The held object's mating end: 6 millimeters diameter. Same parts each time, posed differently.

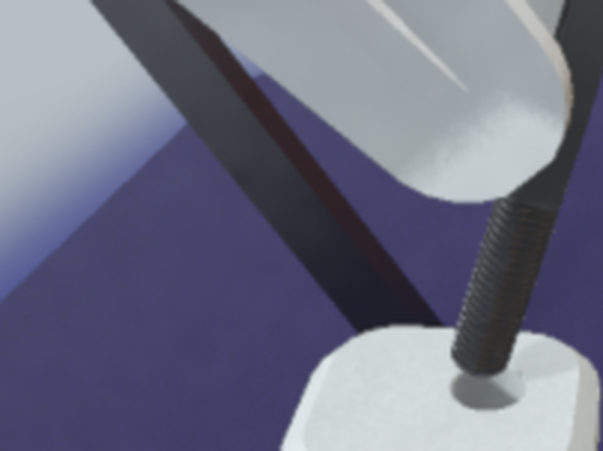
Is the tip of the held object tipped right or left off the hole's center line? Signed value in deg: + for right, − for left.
-13

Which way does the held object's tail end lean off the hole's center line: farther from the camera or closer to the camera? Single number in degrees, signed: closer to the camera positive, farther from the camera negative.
+9
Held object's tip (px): [479, 357]
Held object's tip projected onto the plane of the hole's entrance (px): [479, 379]

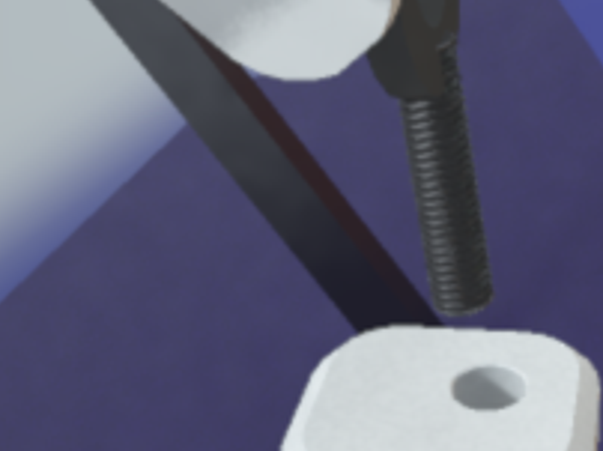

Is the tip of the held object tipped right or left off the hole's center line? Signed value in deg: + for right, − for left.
+7

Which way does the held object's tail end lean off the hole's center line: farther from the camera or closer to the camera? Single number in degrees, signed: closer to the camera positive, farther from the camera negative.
-2
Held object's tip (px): [464, 300]
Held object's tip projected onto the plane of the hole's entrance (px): [464, 379]

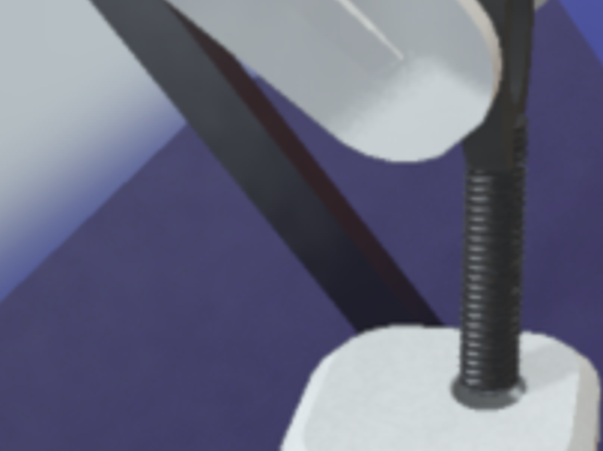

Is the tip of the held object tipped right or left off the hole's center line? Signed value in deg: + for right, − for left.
-2

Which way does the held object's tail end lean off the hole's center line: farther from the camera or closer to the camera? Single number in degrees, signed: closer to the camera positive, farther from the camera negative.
-9
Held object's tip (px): [489, 382]
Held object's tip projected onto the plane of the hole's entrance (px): [489, 387]

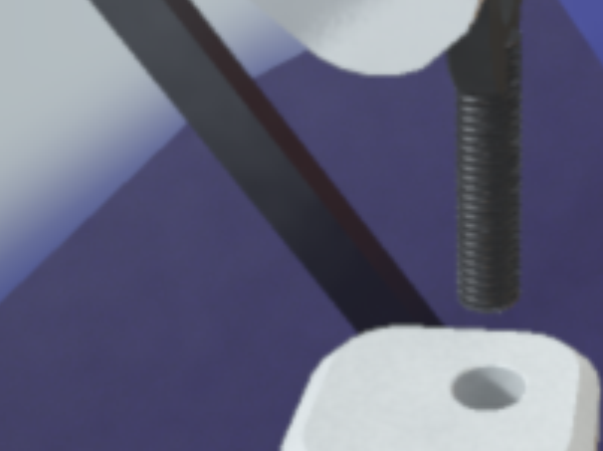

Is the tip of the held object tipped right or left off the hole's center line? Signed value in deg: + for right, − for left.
0

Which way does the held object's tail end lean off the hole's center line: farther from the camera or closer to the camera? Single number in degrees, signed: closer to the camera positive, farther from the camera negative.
0
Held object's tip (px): [489, 296]
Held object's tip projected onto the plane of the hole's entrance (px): [489, 386]

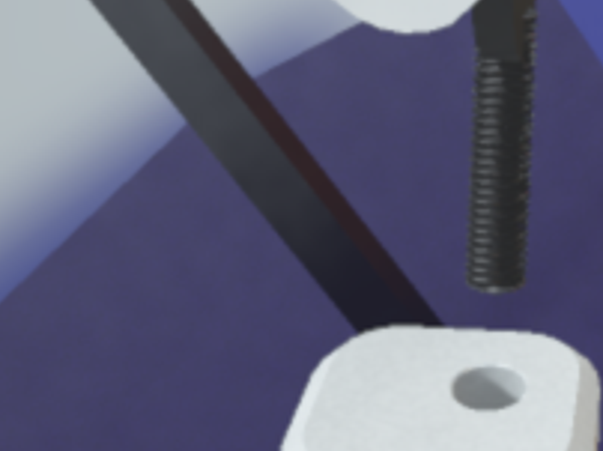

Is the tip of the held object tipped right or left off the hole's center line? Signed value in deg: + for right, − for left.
-2

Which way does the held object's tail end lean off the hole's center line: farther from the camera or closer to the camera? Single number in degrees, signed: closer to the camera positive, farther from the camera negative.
-10
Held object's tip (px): [495, 282]
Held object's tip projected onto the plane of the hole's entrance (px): [495, 368]

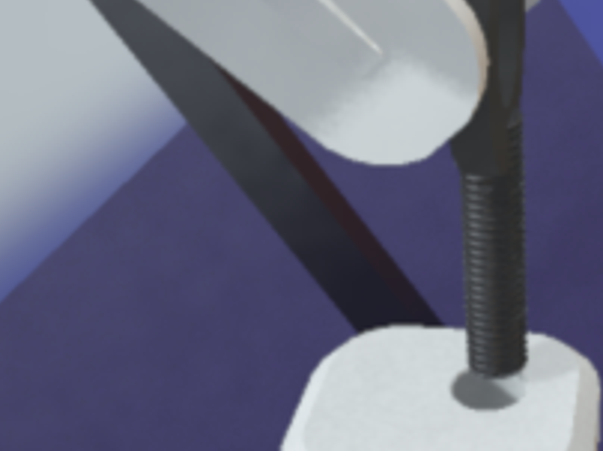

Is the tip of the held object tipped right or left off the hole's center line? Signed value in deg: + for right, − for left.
+1

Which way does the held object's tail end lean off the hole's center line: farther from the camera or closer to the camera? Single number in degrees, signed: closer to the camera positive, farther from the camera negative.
0
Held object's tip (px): [497, 362]
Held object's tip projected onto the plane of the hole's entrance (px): [497, 377]

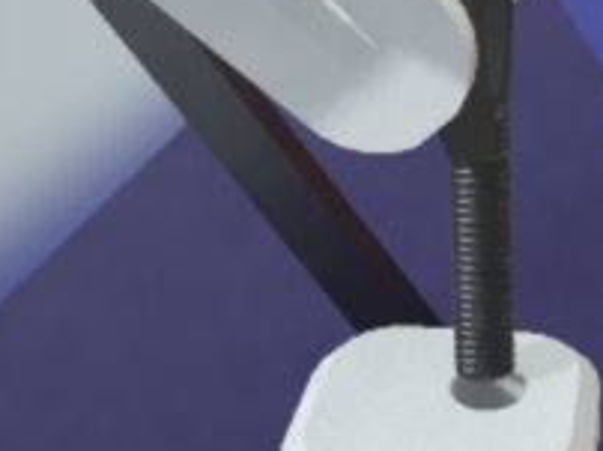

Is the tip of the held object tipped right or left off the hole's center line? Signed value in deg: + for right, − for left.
+1

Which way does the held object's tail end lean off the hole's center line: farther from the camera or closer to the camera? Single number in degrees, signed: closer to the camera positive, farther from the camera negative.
-7
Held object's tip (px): [485, 368]
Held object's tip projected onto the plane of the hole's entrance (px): [485, 378]

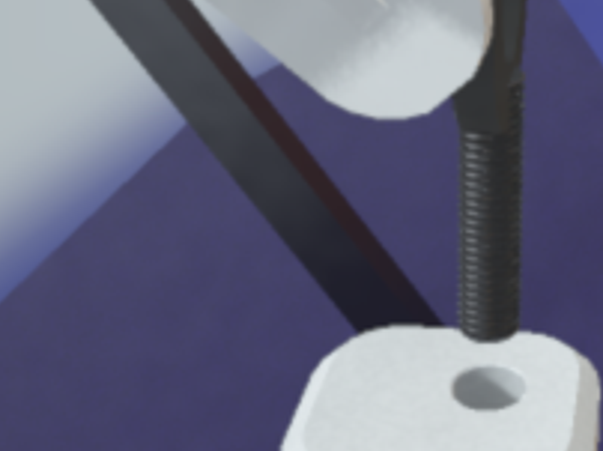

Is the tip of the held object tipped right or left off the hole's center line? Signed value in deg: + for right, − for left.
-1

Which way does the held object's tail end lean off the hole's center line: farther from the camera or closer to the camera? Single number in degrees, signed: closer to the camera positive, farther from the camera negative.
0
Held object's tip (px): [489, 327]
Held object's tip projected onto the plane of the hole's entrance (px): [489, 377]
